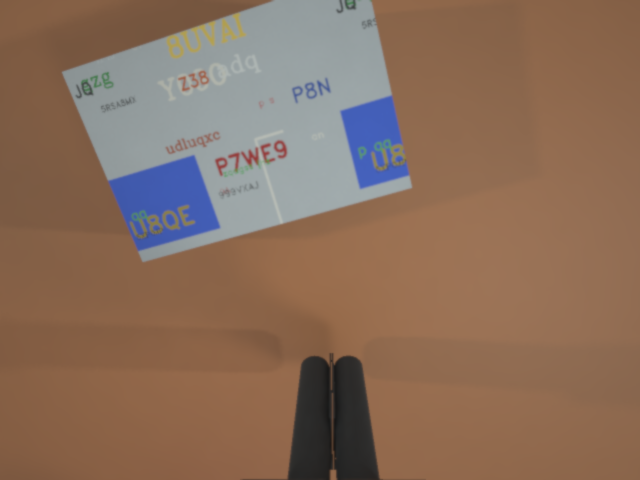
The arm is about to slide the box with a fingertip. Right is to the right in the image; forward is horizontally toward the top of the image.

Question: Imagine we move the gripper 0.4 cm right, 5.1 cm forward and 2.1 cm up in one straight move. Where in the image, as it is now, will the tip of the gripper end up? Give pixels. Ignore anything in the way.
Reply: [346, 283]

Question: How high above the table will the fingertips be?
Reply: 3.7 cm

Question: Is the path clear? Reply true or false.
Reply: true

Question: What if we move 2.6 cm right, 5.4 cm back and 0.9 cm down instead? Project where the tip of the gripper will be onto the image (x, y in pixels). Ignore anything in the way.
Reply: [382, 459]

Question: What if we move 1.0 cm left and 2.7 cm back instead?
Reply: [309, 426]
